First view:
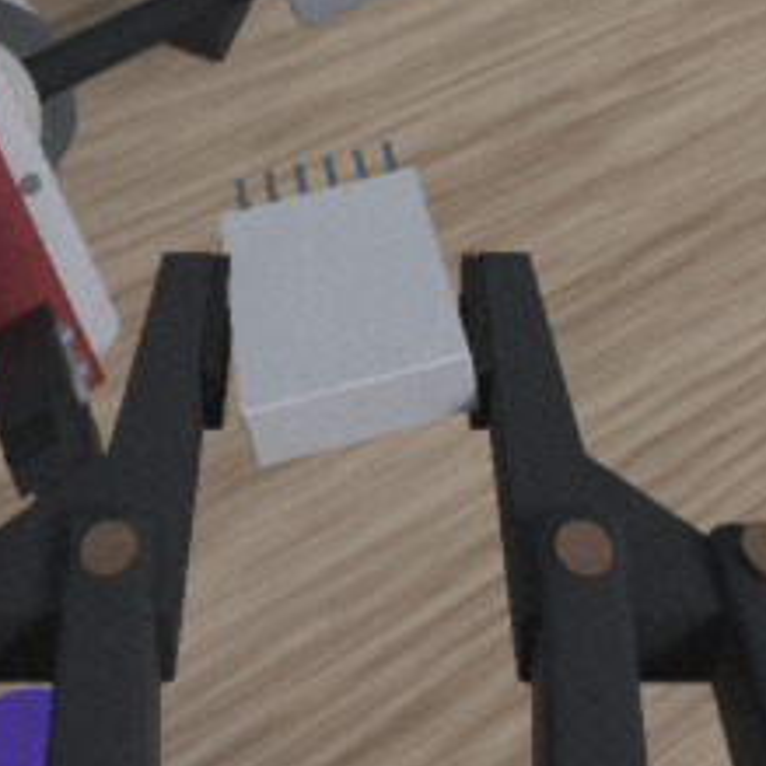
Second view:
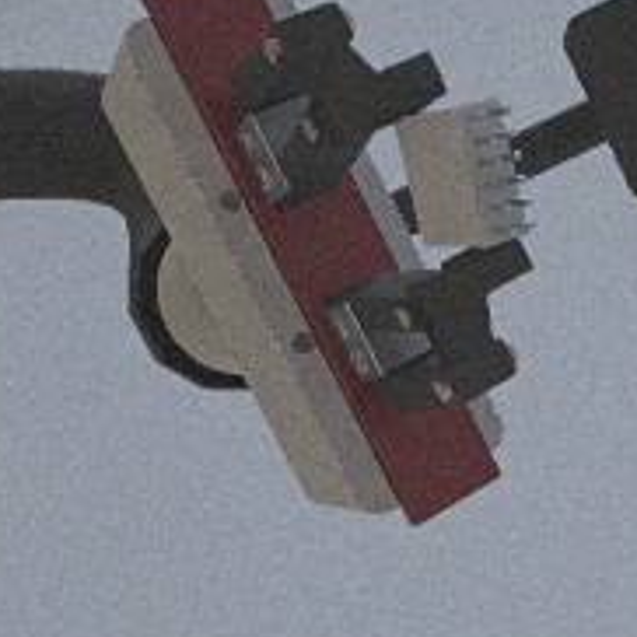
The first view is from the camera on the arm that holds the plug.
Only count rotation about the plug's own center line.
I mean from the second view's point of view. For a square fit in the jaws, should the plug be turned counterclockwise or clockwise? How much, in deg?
Counterclockwise, 10°
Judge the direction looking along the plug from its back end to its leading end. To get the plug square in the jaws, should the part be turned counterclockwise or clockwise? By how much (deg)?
Clockwise, 10°
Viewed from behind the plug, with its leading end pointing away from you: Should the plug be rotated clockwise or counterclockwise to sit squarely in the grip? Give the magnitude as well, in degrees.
Clockwise, 10°
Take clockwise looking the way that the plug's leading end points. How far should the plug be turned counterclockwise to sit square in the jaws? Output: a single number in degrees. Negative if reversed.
-10
